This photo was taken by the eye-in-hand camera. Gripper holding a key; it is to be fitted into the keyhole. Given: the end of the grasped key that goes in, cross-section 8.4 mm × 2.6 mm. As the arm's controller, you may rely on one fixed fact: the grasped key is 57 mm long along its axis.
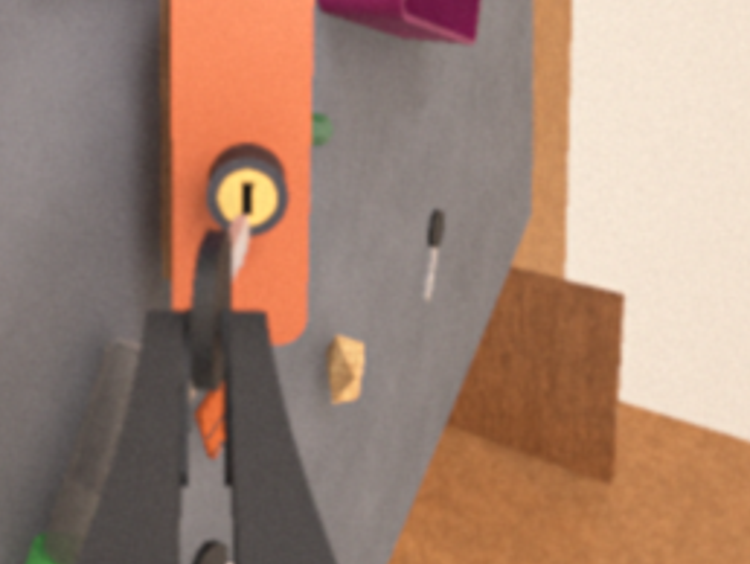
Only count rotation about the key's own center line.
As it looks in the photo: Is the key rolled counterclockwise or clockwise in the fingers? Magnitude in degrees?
1° clockwise
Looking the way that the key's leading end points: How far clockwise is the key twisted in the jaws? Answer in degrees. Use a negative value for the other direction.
1
